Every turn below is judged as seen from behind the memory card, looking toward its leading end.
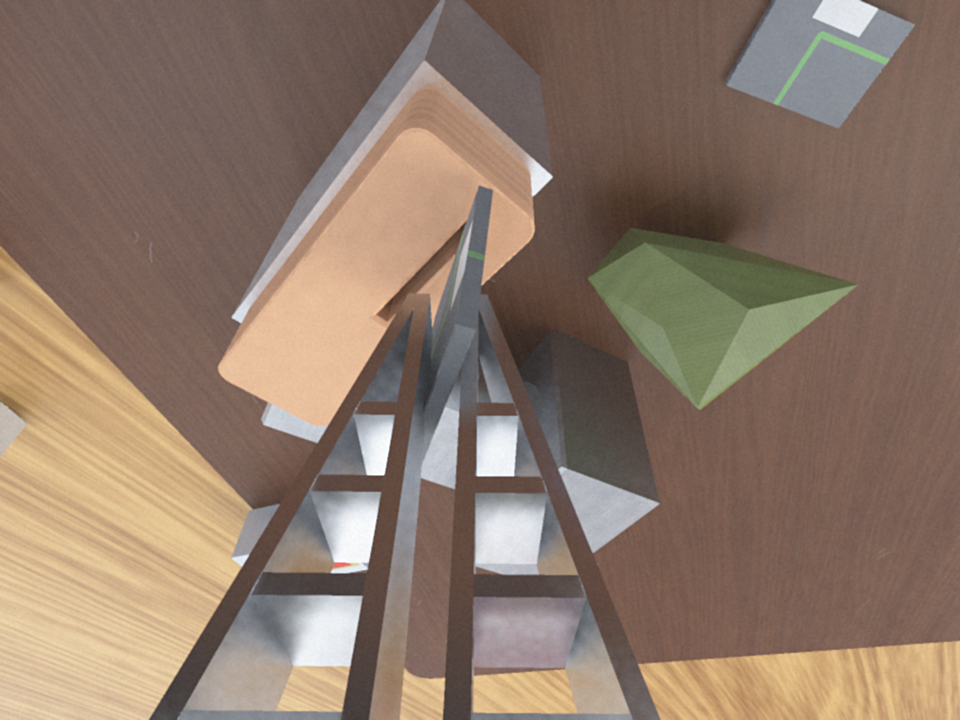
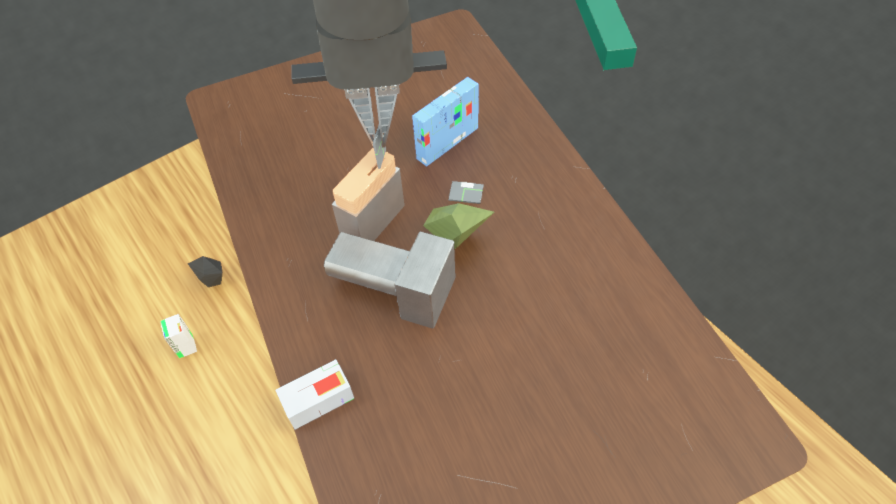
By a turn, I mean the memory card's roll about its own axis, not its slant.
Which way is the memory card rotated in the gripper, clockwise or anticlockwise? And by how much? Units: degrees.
17 degrees clockwise
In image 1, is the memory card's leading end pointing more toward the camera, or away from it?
Away
